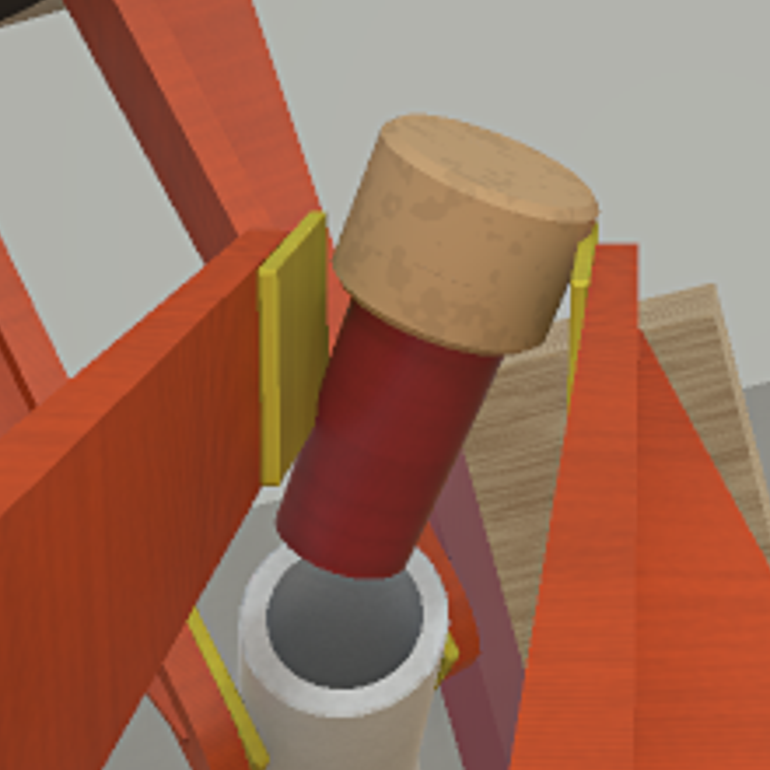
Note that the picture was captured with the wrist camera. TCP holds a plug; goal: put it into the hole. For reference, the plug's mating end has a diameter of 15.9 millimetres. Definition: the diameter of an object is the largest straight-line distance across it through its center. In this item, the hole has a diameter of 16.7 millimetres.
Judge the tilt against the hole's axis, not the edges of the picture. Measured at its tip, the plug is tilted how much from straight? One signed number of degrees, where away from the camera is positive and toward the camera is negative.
-33.5°
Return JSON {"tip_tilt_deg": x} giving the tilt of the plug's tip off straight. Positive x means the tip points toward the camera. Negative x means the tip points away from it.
{"tip_tilt_deg": 33.5}
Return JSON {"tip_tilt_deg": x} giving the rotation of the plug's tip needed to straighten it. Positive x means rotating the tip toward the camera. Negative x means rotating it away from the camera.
{"tip_tilt_deg": -33.5}
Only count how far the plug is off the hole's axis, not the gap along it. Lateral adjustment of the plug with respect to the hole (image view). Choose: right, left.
Right
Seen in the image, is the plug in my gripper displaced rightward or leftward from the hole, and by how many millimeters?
Leftward, 1.1 mm
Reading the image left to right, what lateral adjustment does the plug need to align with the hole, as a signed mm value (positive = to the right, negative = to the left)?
+1.1 mm
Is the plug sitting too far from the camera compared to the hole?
Yes
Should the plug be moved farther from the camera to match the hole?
No
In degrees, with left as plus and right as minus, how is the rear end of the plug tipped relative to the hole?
-13.9°
